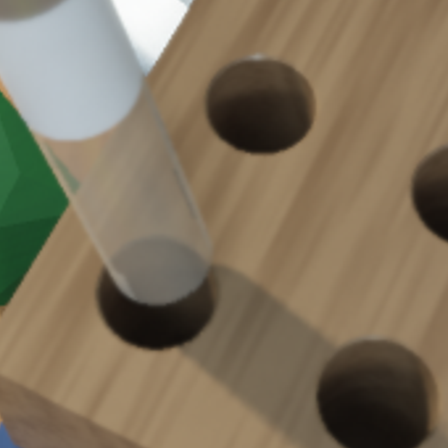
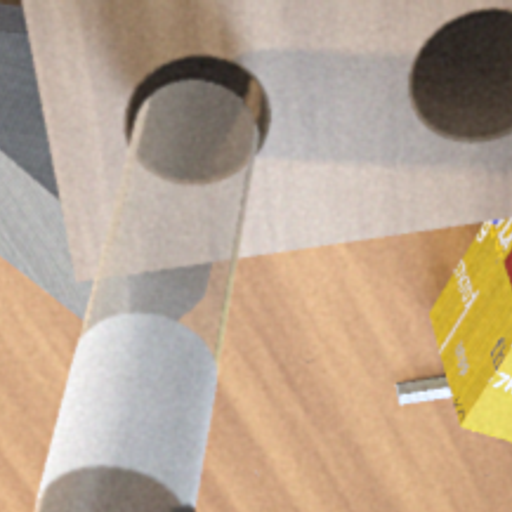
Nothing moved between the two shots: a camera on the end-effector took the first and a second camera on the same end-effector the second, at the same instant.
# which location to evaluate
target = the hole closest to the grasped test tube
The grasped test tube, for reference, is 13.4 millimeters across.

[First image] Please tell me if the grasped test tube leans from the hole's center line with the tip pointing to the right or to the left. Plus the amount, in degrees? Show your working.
Tip at (163, 259)
50 mm back along its center line: (55, 36)
If it were straight, that would be at (143, 60)
The difference has a component of 86.1 px to the left
At about 10.2 px/mm, that's 86.1 / 10.2 = 8.4 mm
Its back end leans asin(8.4 / 50) = 10° that way, so its tip points to the right
Final answer: 10° right
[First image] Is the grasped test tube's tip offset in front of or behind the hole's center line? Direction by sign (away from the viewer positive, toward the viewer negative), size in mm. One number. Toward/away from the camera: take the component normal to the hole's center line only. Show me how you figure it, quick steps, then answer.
The first image: tip at (163, 259), hole at (157, 292)
The second image: tip at (197, 130), hole at (197, 121)
Let g be the gap along the axis, d the offset away from the first image's camera, and s the offset to the right in the first image
s ≈ 1.1 mm
In the first image it looks 4.0 mm out along the axis: 0.37 g + 0.93 d - 0.01 s = 4.0
In the second image it looks 1.0 mm out along the axis: 0.5 g - 0.73 d - 0.47 s = 1.0
Solving: g = 5.9 mm, d = 2.0 mm
Final answer: +2.0
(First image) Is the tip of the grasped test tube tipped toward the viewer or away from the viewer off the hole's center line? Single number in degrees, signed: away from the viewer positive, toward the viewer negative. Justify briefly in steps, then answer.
If it were straight, the grasped test tube would be seen about 23° from end-on
It's seen about 29° from end-on
Its back end leans 29 - 23 = 6° away from the viewer, so its tip points toward the viewer
Final answer: -6
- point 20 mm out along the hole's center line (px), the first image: (150, 230)
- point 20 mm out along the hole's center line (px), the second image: (210, 218)
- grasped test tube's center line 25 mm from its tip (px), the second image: (167, 268)
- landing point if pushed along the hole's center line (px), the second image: (193, 103)
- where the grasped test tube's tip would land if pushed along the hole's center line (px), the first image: (164, 277)
